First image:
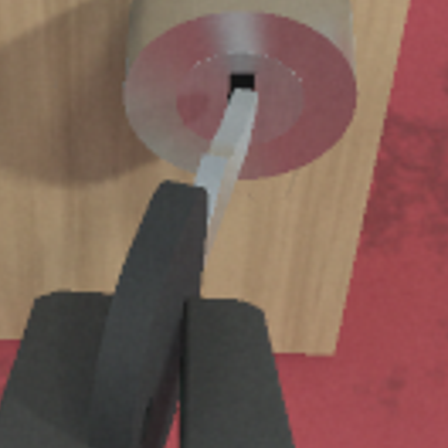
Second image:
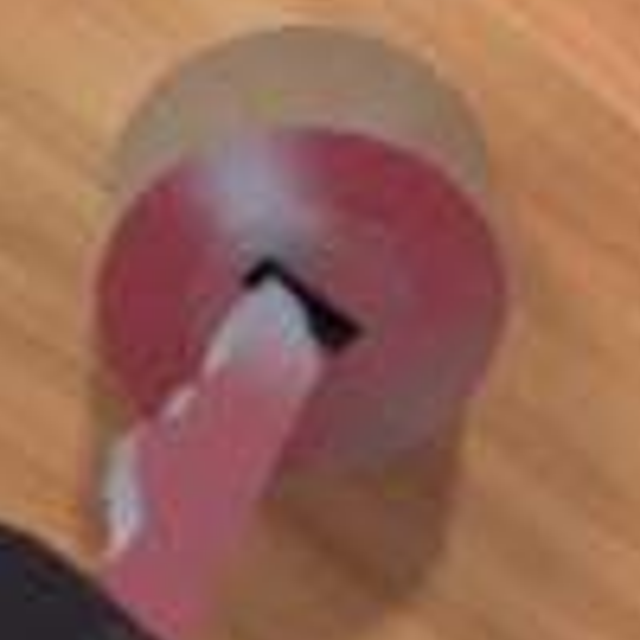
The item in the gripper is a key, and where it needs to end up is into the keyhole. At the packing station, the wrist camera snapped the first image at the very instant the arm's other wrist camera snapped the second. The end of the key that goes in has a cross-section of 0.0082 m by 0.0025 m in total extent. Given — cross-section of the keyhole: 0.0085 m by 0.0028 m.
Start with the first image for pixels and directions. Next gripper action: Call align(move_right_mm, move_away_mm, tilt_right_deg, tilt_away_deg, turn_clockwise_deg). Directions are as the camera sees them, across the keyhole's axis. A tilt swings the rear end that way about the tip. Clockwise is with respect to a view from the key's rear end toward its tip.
align(-0.7, 2.8, 11, 13, 0)
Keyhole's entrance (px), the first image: [239, 100]
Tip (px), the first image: [245, 99]
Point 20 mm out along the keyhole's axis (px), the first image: [239, 238]
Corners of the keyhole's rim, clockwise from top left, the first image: [230, 71], [255, 73], [249, 128], [224, 127]
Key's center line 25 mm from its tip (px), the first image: [194, 235]
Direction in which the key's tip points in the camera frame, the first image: [0.25, -0.62, 0.74]
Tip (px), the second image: [272, 301]
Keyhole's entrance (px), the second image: [302, 305]
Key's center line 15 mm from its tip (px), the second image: [193, 458]
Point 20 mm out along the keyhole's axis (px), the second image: [303, 518]
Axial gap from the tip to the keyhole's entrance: 3 mm
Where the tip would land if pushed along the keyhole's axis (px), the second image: [272, 275]
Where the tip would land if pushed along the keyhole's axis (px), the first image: [245, 82]

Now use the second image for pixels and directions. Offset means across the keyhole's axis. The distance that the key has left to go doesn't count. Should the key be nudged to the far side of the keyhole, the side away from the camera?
Yes

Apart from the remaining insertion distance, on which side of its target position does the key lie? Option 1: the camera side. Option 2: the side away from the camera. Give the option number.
1

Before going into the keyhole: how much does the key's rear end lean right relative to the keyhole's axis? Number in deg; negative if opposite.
-17

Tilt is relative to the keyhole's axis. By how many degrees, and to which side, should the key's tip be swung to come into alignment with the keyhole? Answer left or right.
17 degrees, left
